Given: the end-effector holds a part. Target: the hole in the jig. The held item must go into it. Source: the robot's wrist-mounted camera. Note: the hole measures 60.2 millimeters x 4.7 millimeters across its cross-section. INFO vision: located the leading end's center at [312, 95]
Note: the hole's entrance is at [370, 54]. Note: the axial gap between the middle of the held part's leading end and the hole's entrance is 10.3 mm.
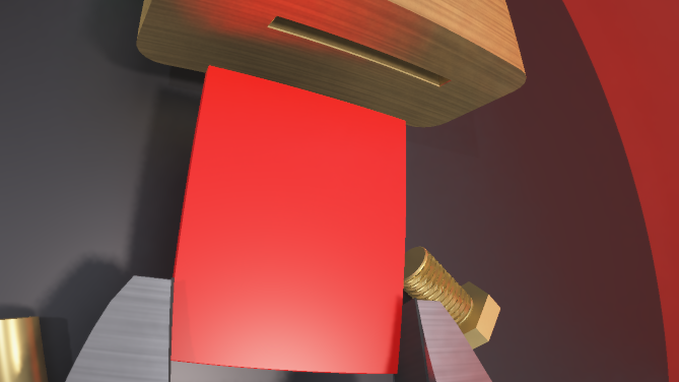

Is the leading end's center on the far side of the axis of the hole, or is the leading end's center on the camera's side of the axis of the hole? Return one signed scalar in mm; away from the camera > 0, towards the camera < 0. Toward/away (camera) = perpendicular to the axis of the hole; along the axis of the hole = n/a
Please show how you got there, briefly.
Leading end at [312, 95], hole at [370, 54]
Gap along the axis ≈ 10.3 mm
Pushed straight in, it lands at [311, 64]
Its miss has a component of 7.2 px away from the camera
Scale that way ≈ 1.87 px/mm
Offset = 7.2 / 1.87 = 3.9 mm
Answer: 3.9
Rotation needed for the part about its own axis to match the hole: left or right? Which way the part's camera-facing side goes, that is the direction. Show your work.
Across its leading end, its midline runs from [207, 68] to [401, 122]
Matched to the hole, that would run from [211, 61] to [394, 127]
So it's rolled about 7° left
Answer: right
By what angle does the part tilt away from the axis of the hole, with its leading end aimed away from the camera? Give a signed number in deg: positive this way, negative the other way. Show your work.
If it were straight, the part would be seen about 62° from end-on
It's seen about 60° from end-on
Its tail end leans 62 - 60 = 2° towards the camera, so its leading end points away from the camera
Answer: 2
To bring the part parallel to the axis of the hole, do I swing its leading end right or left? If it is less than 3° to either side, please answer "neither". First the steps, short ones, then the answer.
Leading end at [312, 95]
50 mm back along its center line: [298, 278]
If it were straight, that would be at [315, 279]
The difference has a component of 16.6 px left
At about 4.07 px/mm, that's 16.6 / 4.07 = 4.1 mm
Its tail end leans asin(4.1 / 50) = 5° that way, so its leading end points right
Answer: left
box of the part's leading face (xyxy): [205, 64, 405, 125]
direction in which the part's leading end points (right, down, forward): [0.10, -0.96, 0.25]
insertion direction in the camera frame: [0.01, -0.98, 0.22]
